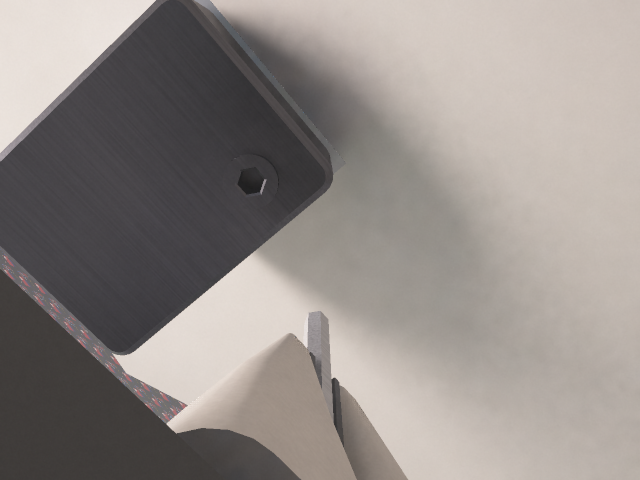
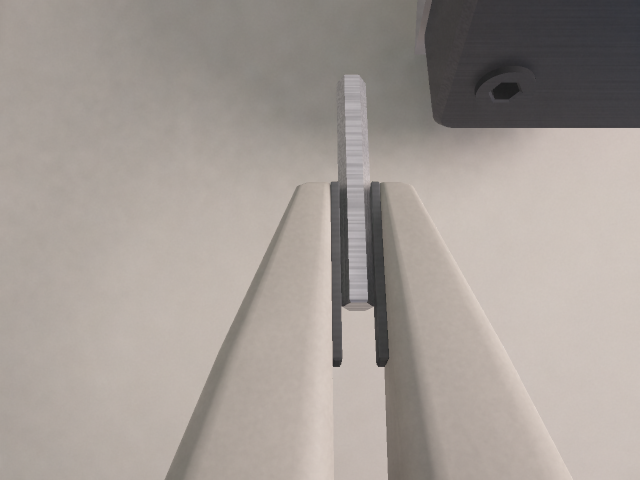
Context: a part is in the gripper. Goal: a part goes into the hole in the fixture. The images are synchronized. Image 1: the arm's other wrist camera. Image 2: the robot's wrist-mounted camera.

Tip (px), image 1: x=316, y=320
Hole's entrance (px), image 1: x=250, y=182
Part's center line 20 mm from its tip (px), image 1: x=316, y=366
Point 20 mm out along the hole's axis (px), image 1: x=237, y=202
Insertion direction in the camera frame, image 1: [-0.01, -0.28, 0.96]
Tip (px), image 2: x=350, y=82
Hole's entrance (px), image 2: x=505, y=92
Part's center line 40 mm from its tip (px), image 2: x=357, y=287
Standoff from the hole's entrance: 5 mm
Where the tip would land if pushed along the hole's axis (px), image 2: x=350, y=62
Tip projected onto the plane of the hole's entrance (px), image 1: x=316, y=311
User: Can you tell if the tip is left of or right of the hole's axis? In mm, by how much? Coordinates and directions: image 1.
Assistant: Right, 19 mm
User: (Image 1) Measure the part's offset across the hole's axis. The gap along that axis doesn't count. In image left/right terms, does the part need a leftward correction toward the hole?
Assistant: Yes
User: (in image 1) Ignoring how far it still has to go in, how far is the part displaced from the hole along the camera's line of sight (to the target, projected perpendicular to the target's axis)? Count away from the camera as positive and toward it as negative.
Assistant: +26 mm
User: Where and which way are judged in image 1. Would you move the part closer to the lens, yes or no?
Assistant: Yes
